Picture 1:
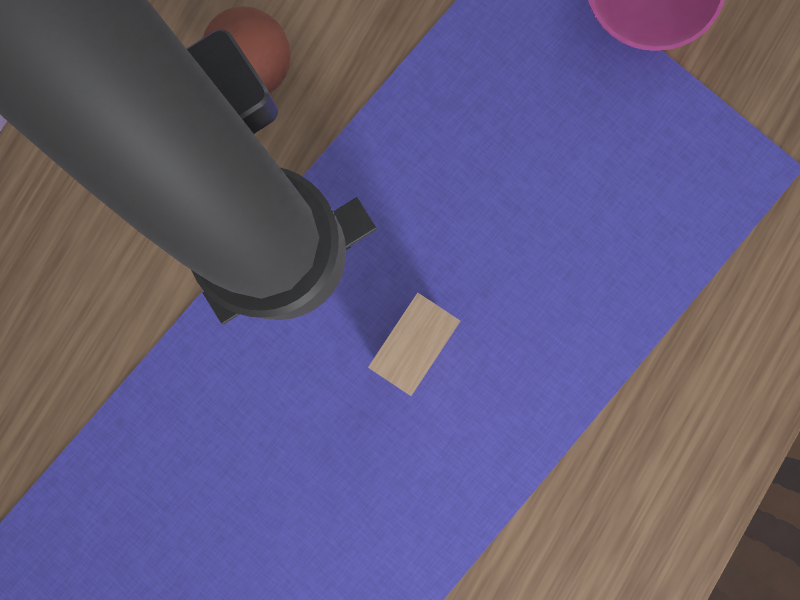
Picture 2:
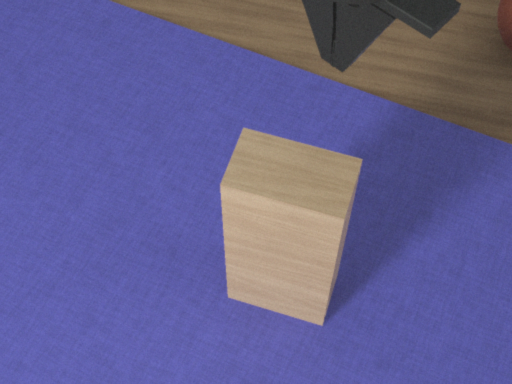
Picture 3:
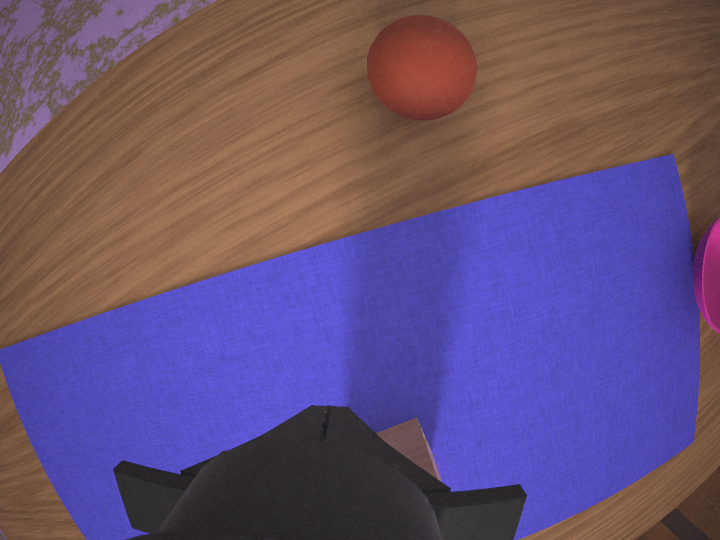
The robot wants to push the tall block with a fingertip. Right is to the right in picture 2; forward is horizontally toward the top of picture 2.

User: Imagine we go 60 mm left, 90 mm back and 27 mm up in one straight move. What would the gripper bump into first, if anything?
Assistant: The tall block
